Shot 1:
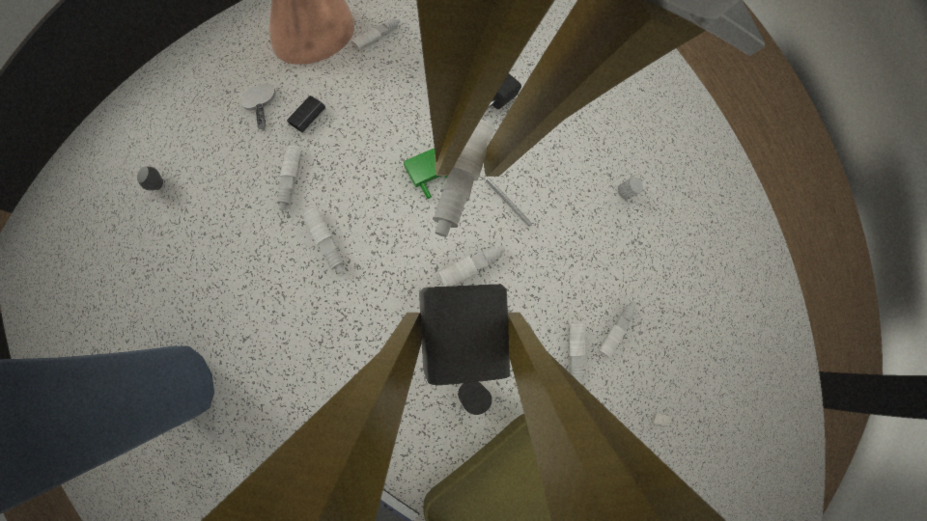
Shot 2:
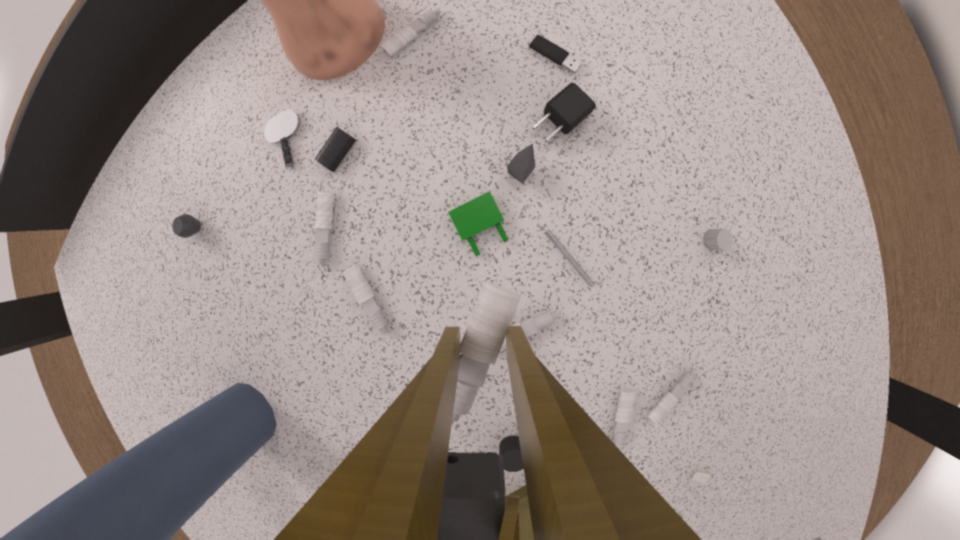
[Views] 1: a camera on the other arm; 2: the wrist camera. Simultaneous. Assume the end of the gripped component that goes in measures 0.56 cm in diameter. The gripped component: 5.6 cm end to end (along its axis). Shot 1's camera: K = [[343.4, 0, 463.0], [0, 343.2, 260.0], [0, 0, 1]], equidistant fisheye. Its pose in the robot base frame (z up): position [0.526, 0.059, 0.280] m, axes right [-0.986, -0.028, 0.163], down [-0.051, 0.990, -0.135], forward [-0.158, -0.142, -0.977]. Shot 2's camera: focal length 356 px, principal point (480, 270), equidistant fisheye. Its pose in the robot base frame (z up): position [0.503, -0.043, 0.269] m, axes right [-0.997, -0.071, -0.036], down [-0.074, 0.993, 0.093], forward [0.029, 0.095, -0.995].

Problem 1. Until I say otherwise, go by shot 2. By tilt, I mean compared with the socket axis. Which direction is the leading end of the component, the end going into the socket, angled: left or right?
left

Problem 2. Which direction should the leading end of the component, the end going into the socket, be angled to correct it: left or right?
right

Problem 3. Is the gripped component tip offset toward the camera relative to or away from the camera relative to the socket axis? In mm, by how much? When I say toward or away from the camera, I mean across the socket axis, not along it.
Away, 0.3 mm

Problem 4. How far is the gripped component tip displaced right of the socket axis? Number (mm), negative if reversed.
1.1
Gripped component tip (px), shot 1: (440, 234)
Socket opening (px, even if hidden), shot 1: (440, 286)
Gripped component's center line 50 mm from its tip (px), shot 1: (476, 133)
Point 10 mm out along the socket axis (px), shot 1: (439, 262)
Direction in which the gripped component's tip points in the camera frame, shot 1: [-0.30, 0.94, -0.17]
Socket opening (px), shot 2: (451, 459)
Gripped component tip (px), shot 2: (452, 417)
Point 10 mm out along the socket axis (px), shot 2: (450, 440)
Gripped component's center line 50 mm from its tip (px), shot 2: (497, 303)
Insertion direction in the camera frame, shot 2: [0.01, 0.99, 0.14]
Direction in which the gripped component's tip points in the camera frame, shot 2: [-0.35, 0.93, 0.11]
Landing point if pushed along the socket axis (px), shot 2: (454, 458)
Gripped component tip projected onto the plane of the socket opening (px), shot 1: (443, 286)

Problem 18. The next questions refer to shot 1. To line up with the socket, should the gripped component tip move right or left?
Left

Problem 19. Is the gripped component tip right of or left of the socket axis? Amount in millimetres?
Right, 1.0 mm

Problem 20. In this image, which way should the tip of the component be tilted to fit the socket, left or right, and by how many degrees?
Right, 21 degrees
